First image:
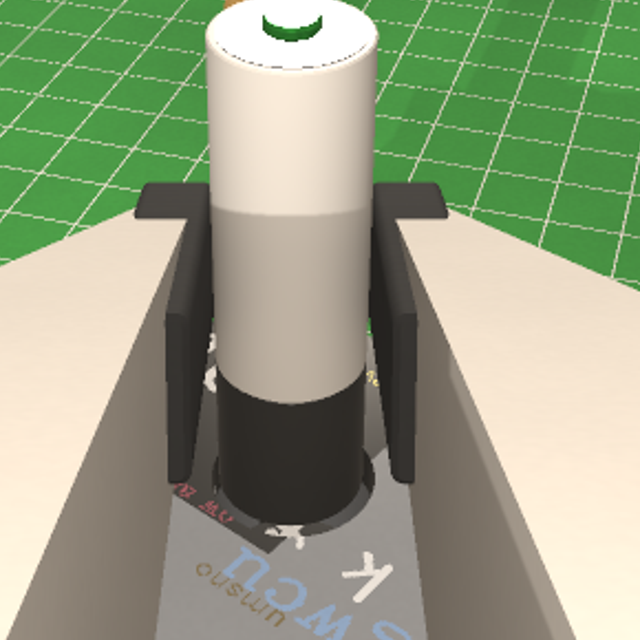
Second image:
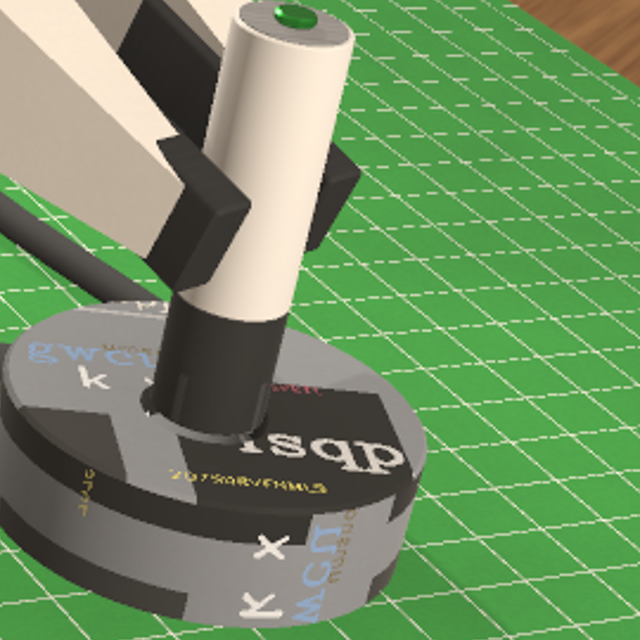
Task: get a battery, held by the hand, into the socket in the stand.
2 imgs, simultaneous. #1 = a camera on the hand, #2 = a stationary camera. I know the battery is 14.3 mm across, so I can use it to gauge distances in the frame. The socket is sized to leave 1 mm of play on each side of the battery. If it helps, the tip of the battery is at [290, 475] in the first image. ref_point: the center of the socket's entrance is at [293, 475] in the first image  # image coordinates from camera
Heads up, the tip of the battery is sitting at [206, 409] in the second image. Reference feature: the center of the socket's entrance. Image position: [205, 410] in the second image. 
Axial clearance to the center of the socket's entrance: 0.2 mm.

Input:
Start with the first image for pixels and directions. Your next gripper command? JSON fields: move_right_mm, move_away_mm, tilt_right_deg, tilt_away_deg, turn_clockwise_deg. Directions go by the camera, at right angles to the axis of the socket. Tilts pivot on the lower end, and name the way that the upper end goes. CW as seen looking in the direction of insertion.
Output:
{"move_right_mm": 0.3, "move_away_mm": 0.1, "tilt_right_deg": 0, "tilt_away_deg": 0, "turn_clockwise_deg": 0}
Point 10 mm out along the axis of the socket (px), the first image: [293, 399]
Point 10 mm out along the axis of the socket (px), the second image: [221, 338]
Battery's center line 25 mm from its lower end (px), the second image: [248, 223]
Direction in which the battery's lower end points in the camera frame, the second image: [-0.18, 0.82, 0.55]
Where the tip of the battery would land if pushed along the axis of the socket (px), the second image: [205, 410]
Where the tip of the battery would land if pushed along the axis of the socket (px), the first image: [290, 476]
